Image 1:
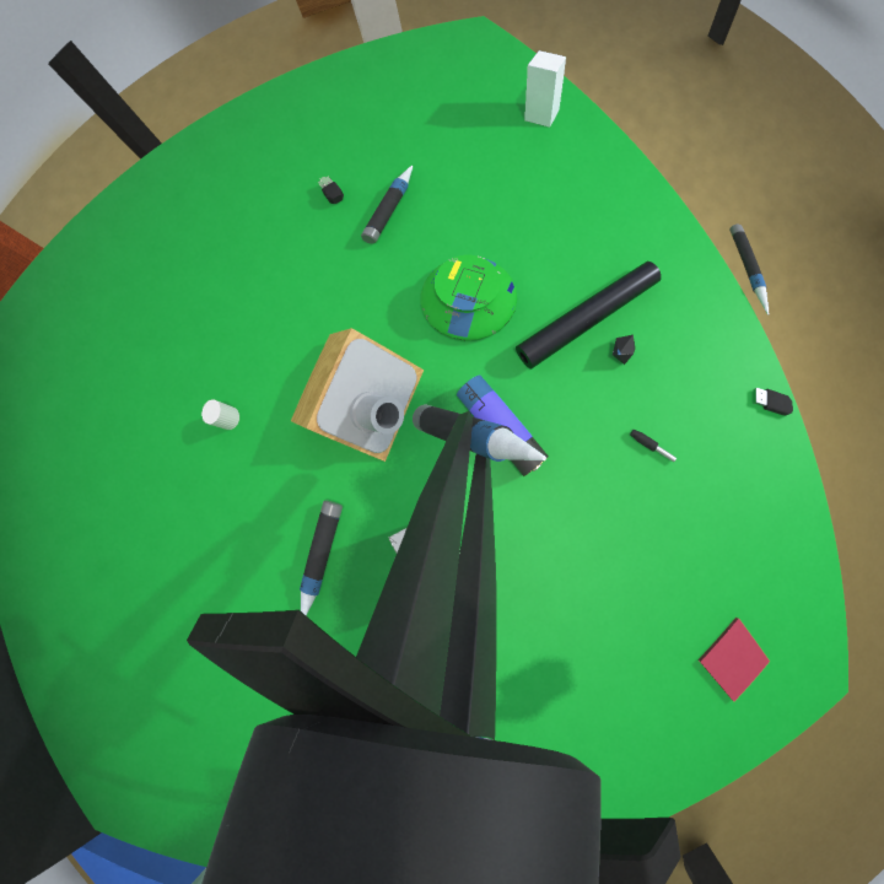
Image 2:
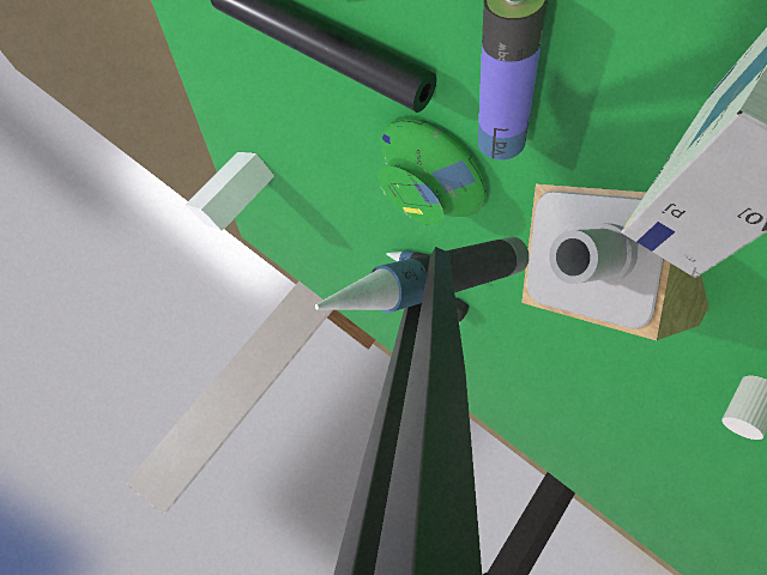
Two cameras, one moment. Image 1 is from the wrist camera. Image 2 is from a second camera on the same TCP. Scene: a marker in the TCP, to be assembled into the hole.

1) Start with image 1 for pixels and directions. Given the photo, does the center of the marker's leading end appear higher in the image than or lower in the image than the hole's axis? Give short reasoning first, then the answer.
Leading end at [423, 417], hole at [387, 415]
Gap along the axis ≈ 34.5 mm
Pushed straight in, it lands at [393, 412]
Its miss has a component of 4.6 px up in the image
Scale that way ≈ 1.68 px/mm
Offset = 4.6 / 1.68 = 2.7 mm
=> Higher
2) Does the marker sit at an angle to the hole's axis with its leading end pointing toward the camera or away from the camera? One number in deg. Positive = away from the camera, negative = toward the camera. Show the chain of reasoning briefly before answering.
Leading end at [423, 417]
50 mm back along its center line: [476, 435]
If it were straight, that would be at [486, 429]
The difference has a component of 8.3 px toward the camera
At about 1.78 px/mm, that's 8.3 / 1.78 = 4.7 mm
Its tail end leans asin(4.7 / 50) = 5° that way, so its leading end points away from the camera
=> +5
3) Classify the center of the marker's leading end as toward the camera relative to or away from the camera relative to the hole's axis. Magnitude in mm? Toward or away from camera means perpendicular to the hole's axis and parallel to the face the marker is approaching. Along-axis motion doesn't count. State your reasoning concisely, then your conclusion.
Image 1: leading end at [423, 417], hole at [387, 415]
Image 2: leading end at [514, 254], hole at [572, 257]
Let g be the gap along the axis, d the offset away from image 1's camera, and s the offset downward in image 1
s ≈ -2.7 mm
In image 1 it looks 18.8 mm out along the axis: 0.46 g + 0.89 d + 0.01 s = 18.8
In image 2 it looks 20.5 mm out along the axis: 0.53 g - 0.03 d - 0.85 s = 20.5
Solving: g = 34.5 mm, d = 3.3 mm
=> 3.3 mm away
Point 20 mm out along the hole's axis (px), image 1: [404, 419]
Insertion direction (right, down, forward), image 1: [-0.57, -0.15, 0.81]
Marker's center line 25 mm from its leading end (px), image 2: [473, 265]
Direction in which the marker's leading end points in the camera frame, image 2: [0.73, -0.19, 0.66]
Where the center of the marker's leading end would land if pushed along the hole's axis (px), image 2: [566, 249]
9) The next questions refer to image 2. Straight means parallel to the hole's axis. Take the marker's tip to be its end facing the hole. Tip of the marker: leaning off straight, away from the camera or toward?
Away
